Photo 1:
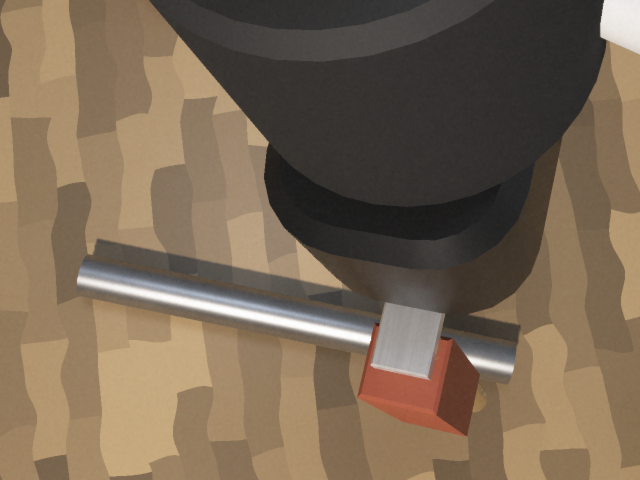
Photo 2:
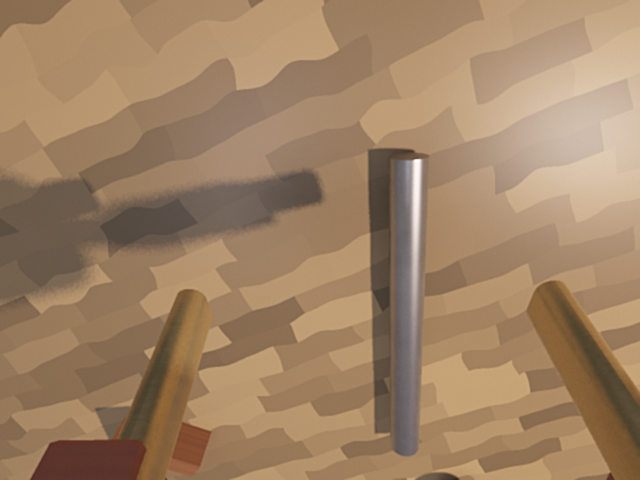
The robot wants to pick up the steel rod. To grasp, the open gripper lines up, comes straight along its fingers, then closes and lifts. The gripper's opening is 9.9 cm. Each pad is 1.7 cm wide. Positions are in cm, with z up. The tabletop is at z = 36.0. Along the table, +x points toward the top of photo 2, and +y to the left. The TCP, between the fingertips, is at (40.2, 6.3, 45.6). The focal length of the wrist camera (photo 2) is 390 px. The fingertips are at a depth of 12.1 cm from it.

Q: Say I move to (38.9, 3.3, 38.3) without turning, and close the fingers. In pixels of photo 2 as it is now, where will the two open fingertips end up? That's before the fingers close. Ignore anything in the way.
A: (313, 251) and (515, 246)

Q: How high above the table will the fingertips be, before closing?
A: 2.3 cm

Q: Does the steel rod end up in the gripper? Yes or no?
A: No
